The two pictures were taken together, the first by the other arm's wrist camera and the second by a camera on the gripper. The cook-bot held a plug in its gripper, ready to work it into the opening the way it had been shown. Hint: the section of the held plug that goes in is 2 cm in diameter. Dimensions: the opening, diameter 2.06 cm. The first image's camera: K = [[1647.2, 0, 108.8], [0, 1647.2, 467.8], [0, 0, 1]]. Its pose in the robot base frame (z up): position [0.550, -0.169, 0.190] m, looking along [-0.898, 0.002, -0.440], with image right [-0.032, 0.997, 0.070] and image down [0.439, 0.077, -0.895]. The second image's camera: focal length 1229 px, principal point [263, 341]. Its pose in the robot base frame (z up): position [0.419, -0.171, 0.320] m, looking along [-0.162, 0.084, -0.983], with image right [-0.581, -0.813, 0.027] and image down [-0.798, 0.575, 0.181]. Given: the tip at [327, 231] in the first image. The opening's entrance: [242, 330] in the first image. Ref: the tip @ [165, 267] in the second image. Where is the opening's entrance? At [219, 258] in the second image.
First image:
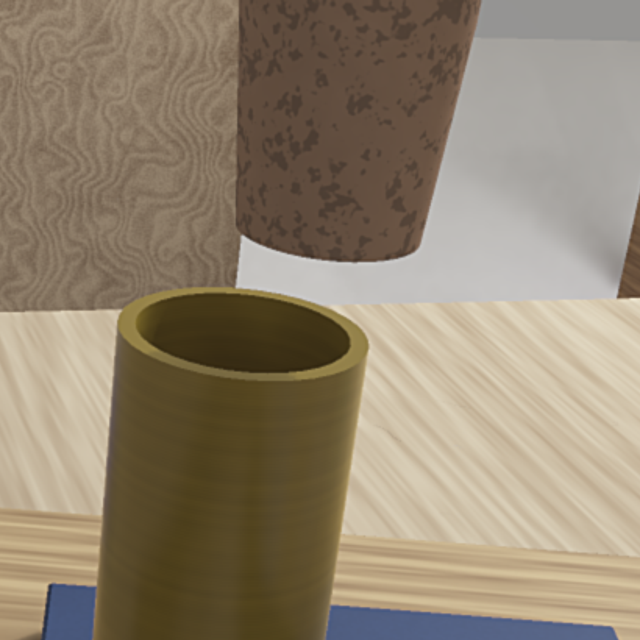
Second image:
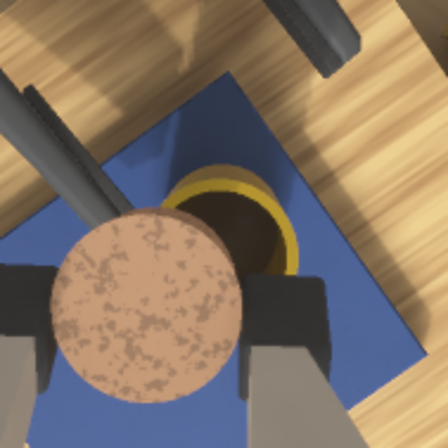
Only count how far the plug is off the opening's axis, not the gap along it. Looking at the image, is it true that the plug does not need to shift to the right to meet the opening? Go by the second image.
No

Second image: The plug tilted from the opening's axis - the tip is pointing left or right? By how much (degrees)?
0°

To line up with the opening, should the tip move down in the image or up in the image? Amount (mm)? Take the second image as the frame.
Down, 0.1 mm
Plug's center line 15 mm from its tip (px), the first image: [350, 63]
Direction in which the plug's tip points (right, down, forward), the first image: [-0.07, 0.90, 0.44]
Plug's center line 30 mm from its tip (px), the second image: [152, 297]
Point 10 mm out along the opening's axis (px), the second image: [219, 266]
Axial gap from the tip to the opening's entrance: 11.8 mm
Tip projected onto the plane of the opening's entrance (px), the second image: [169, 257]
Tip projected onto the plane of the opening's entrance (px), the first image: [311, 353]
